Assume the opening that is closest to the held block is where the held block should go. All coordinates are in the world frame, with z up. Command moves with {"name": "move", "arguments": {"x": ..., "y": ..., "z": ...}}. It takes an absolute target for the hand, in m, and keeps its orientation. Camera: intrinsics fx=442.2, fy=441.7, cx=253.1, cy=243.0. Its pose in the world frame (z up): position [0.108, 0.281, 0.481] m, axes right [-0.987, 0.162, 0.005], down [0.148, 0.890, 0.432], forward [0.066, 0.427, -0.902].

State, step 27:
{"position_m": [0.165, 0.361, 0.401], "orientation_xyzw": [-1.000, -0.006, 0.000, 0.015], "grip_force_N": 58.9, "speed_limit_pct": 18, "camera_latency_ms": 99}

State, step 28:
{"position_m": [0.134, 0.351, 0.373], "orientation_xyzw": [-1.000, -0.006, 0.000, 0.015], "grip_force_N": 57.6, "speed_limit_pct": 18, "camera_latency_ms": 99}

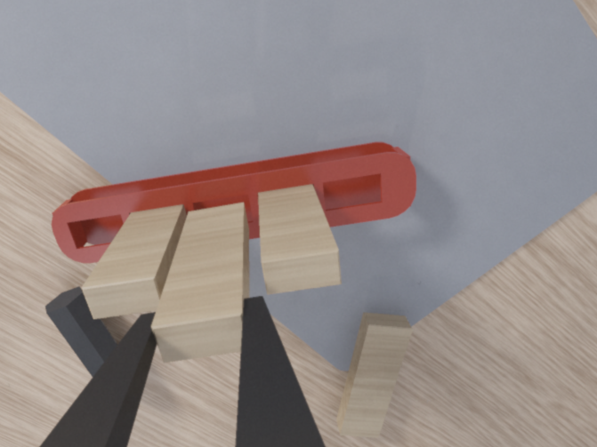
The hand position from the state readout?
[0.134, 0.351, 0.373]
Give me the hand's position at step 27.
[0.165, 0.361, 0.401]
